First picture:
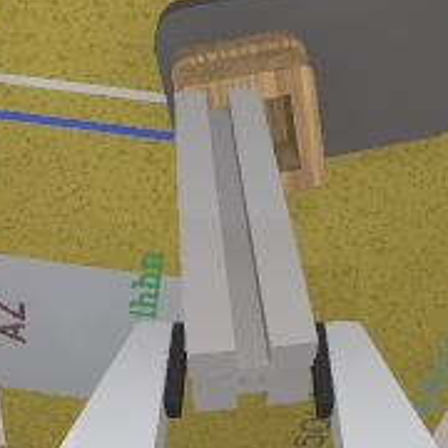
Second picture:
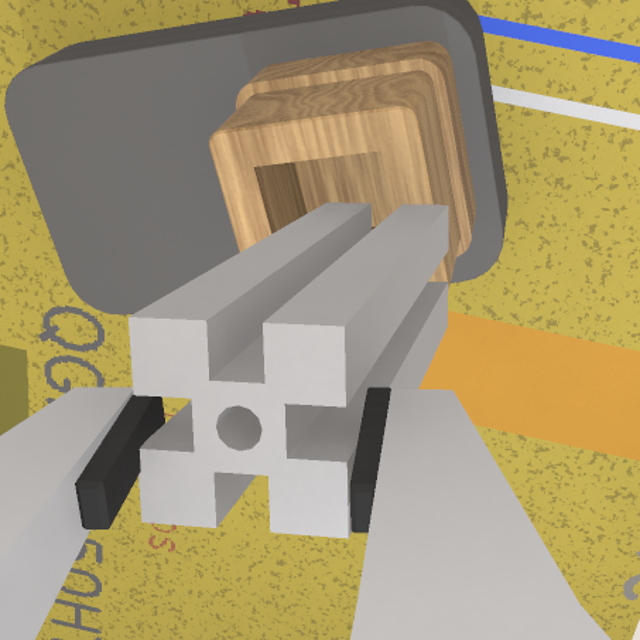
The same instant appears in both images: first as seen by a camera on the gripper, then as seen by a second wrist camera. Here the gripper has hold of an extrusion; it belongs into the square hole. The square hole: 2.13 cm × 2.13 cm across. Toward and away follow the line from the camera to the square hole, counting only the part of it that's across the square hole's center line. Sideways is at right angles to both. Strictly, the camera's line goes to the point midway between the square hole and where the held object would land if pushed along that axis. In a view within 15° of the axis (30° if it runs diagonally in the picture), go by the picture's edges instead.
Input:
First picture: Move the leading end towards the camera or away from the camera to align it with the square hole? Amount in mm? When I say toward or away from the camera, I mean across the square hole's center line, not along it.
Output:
Away, 7.9 mm

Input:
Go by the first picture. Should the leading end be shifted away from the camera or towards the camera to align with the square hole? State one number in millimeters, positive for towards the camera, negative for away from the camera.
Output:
-7.9

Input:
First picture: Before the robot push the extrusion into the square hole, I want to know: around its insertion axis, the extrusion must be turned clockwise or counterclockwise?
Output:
Counterclockwise

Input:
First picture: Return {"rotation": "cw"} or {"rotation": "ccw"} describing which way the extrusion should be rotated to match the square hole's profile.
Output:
{"rotation": "ccw"}

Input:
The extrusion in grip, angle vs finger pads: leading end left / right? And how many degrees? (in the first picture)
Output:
Left, 6.8°

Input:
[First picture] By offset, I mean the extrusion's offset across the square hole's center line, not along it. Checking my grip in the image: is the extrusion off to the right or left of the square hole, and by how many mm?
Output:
Left, 8.5 mm

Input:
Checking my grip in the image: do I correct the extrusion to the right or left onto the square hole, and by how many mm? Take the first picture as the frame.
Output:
Right, 8.5 mm

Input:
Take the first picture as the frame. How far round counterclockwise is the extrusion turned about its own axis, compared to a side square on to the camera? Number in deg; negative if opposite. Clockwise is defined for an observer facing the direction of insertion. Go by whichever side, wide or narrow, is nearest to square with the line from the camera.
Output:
-4.3

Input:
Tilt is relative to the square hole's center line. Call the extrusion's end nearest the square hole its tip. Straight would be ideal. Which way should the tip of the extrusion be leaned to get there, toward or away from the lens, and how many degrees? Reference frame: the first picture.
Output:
Away from the lens, 14.7°

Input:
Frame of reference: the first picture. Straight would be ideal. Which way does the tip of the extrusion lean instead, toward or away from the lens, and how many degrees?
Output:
Toward the lens, 14.7°

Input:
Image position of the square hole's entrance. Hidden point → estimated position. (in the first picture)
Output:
x=255, y=140

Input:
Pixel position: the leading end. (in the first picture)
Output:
x=217, y=123

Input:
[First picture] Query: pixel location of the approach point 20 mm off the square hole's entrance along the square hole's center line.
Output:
x=264, y=174

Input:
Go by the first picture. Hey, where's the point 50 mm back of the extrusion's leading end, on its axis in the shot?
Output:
x=238, y=282

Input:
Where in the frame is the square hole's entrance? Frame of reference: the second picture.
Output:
x=330, y=219

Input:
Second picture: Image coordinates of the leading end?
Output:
x=387, y=264

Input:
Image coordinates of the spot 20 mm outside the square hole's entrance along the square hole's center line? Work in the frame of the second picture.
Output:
x=300, y=275

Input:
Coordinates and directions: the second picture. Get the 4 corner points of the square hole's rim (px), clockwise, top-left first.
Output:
x=253, y=167, x=380, y=150, x=405, y=270, x=284, y=282

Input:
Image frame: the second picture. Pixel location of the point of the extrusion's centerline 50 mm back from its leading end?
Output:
x=302, y=358

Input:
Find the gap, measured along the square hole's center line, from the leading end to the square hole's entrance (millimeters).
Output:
3.1 mm

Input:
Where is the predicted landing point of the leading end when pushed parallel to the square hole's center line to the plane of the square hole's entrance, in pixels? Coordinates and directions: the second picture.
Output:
x=390, y=256

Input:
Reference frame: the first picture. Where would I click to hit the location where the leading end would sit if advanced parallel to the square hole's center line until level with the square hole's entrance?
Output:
x=217, y=119

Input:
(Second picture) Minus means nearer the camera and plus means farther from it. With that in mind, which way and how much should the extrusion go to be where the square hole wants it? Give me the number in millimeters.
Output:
-1.7 mm
